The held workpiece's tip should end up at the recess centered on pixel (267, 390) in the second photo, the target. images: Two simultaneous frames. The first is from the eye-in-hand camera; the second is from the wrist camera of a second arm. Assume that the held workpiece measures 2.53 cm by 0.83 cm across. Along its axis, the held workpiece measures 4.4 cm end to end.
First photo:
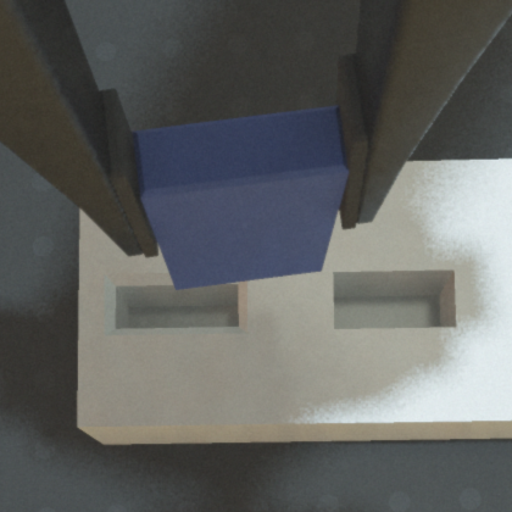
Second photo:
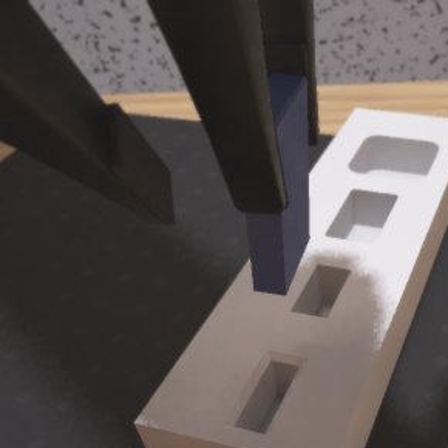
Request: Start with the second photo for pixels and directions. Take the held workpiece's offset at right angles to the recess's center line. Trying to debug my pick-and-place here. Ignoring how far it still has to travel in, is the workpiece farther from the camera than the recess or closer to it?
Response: Farther
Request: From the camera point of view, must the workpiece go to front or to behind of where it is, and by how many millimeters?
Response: To front, 13 mm
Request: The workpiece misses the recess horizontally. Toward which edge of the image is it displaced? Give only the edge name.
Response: right
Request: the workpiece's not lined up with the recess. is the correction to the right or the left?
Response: to the left
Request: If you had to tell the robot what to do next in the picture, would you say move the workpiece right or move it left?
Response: I'd say move it left.
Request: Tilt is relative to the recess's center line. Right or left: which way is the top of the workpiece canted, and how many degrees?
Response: Right, 4 degrees
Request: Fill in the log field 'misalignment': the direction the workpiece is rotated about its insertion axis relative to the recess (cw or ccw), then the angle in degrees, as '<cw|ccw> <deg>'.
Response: ccw 7
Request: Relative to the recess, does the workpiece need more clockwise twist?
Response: Yes.
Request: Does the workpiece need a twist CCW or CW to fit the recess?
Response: It needs a 7° twist CW.
